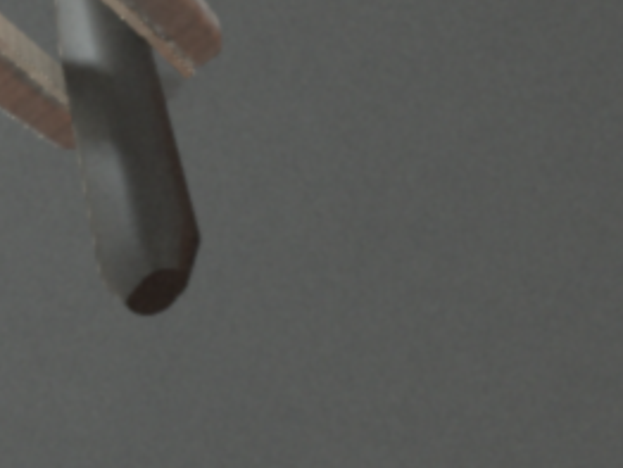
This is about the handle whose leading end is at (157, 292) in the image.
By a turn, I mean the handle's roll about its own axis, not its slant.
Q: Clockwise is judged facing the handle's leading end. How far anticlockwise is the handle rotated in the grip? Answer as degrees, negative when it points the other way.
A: +19.4
